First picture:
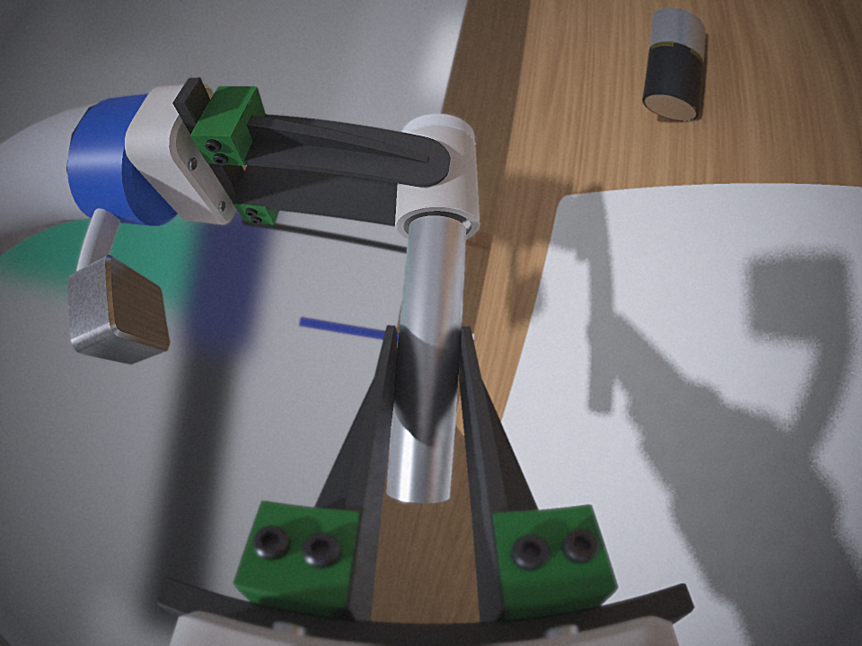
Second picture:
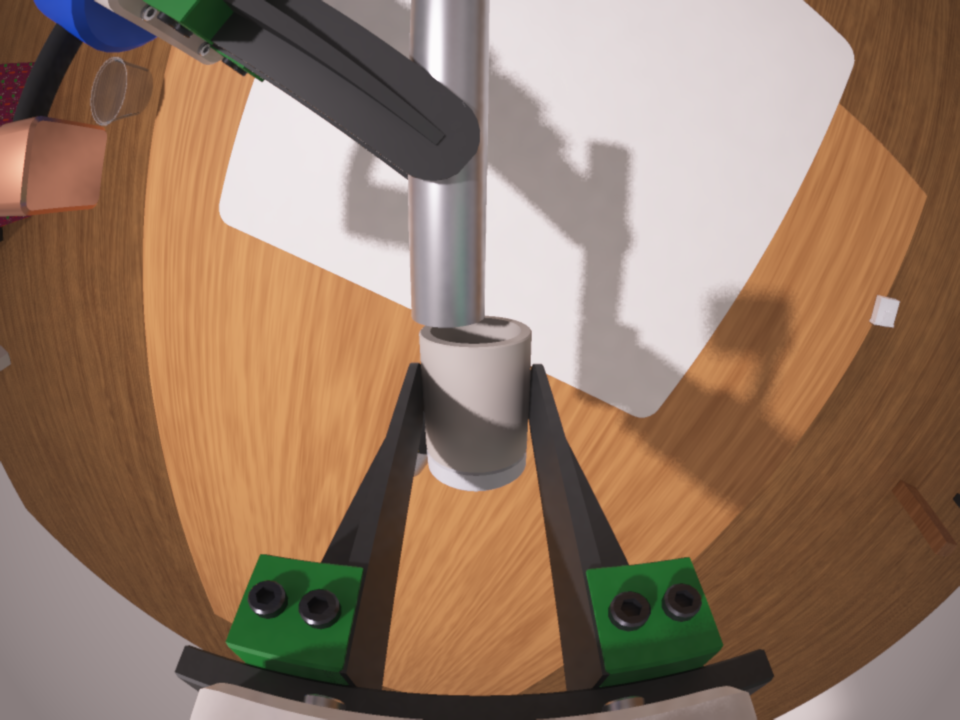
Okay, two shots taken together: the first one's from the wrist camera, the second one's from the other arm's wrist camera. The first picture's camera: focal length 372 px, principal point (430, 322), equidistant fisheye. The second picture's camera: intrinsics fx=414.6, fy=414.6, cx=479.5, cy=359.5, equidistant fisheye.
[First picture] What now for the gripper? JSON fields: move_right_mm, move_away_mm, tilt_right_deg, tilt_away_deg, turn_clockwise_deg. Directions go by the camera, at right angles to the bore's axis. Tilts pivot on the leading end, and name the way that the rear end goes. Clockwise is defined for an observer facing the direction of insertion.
{"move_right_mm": -0.1, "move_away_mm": 7.5, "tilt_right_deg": 4, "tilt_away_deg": -1, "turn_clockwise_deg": 0}
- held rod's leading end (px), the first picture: (437, 229)
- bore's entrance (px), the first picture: (437, 227)
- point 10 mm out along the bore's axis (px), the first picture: (437, 252)
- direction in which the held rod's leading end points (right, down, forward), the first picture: [0.07, -0.98, 0.20]
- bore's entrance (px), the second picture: (475, 329)
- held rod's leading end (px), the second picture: (448, 315)
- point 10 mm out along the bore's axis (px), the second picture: (475, 294)
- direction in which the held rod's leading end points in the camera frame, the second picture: [-0.01, 0.91, 0.41]
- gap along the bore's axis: 4.4 mm
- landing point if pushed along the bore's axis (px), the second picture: (448, 330)
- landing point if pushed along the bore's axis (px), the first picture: (437, 218)
